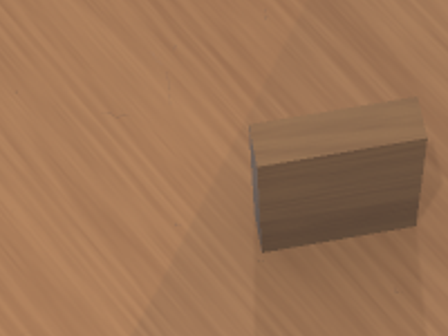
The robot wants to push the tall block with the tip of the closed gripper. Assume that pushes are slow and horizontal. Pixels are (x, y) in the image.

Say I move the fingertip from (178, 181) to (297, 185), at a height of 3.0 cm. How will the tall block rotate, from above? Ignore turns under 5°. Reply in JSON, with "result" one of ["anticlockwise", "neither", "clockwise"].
{"result": "neither"}
